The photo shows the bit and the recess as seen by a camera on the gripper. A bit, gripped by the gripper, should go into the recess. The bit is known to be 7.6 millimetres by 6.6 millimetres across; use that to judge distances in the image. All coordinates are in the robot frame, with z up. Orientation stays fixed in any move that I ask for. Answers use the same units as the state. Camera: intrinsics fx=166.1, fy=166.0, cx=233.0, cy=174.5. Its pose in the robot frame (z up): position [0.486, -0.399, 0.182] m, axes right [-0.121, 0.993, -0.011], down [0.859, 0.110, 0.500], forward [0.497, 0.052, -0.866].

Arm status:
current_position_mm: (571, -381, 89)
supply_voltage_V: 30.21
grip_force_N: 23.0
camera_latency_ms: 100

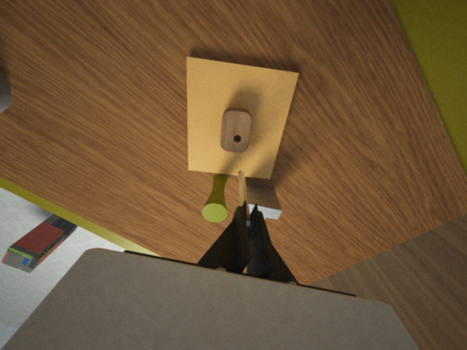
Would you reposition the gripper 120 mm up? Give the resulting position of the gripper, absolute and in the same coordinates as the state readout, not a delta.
(571, -381, 209)
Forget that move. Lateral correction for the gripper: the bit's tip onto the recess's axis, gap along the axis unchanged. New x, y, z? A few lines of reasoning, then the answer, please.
Now at (571, -381, 89)
Move by (-37, -9, 0)
x: 571 - 37 = 534
y: -381 - 9 = -390
z: 89 + 0 = 89
=> (534, -390, 89)
